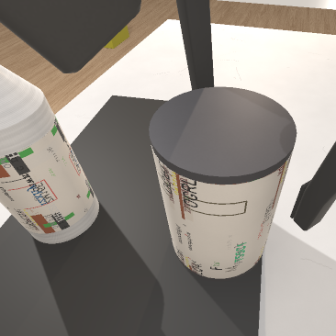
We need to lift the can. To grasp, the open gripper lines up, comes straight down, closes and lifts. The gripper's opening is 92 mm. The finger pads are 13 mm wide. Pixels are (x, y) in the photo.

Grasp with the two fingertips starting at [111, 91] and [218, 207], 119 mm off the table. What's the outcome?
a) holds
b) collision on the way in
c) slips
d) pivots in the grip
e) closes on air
e
